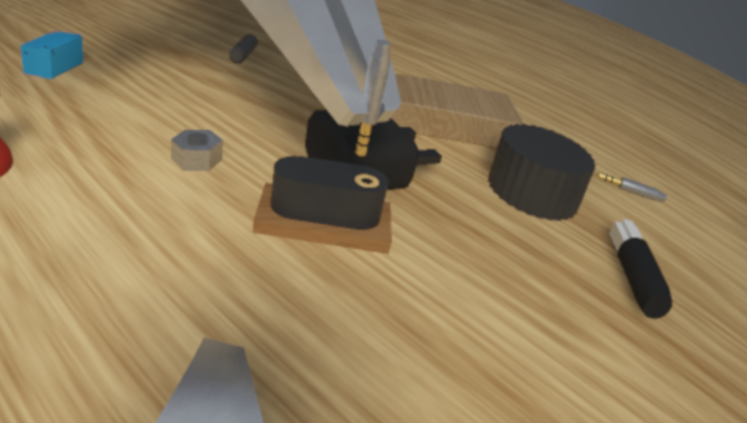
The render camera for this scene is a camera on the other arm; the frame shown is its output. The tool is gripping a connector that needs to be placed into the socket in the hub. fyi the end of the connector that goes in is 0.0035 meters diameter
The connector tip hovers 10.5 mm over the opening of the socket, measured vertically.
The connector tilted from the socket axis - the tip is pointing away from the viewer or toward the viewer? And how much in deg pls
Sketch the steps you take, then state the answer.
Tip at (360, 154)
30 mm back along its center line: (376, 76)
If it were straight, that would be at (374, 73)
The difference has a component of 2.5 px toward the viewer
At about 1.01 px/mm, that's 2.5 / 1.01 = 2.5 mm
Its tail end leans asin(2.5 / 30) = 5° that way, so its tip points away from the viewer
Final answer: 5 deg away

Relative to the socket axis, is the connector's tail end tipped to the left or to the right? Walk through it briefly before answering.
Tip at (360, 154)
30 mm back along its center line: (376, 76)
If it were straight, that would be at (374, 73)
The difference has a component of 2.6 px to the right
At about 3.15 px/mm, that's 2.6 / 3.15 = 0.8 mm
Its tail end leans asin(0.8 / 30) = 2° that way, so its tip points to the left
Final answer: right
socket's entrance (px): (366, 180)
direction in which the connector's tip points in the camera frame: [-0.08, 0.72, 0.69]
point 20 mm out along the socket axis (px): (376, 130)
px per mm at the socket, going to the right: 2.8
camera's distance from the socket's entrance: 20.6 cm
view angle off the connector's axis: 58 deg
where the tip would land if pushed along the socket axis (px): (355, 180)
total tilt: 5 deg
